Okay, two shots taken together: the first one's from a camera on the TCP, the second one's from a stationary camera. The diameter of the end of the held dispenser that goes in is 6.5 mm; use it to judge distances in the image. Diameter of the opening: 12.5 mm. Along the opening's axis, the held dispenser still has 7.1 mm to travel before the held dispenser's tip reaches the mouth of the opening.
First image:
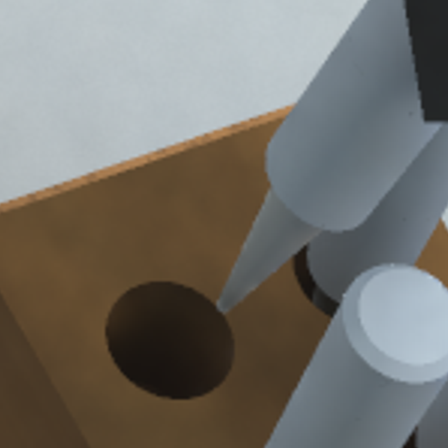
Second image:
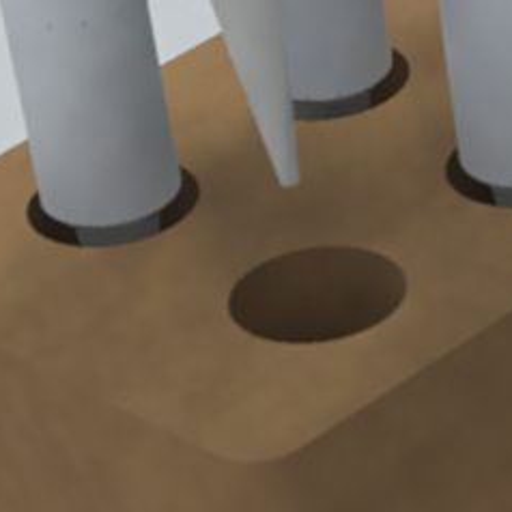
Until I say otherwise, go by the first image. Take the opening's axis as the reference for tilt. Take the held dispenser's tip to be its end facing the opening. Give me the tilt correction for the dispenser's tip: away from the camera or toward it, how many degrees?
Away from the camera, 5.6°
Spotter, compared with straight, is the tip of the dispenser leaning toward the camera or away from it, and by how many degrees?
Toward the camera, 5.6°
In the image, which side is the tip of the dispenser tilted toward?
Left
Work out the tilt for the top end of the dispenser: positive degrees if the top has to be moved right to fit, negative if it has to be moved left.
-9.0°
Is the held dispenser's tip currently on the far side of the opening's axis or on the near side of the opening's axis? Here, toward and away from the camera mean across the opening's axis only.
Far side
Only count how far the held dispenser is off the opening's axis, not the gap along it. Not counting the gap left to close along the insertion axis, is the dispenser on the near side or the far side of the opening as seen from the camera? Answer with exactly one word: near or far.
far
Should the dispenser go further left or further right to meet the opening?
left
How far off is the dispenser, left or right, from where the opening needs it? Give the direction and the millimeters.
3.3 mm right
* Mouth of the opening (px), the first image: [170, 340]
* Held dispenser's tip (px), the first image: [223, 306]
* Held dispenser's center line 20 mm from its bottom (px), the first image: [314, 185]
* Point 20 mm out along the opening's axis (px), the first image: [215, 225]
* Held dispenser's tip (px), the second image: [290, 182]
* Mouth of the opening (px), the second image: [317, 294]
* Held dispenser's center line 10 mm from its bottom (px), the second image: [258, 47]
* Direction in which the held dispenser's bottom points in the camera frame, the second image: [0.15, 0.87, 0.47]
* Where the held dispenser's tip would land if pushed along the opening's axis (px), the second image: [304, 269]
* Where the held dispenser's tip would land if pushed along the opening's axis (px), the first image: [207, 344]
